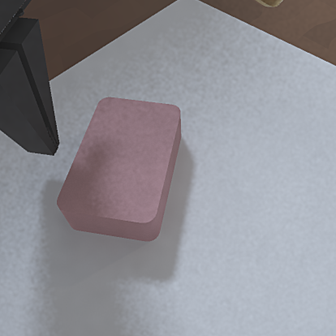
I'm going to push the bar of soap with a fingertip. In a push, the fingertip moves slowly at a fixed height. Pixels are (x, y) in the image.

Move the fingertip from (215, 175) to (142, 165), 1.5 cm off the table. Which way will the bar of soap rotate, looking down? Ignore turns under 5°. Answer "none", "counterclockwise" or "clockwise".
none
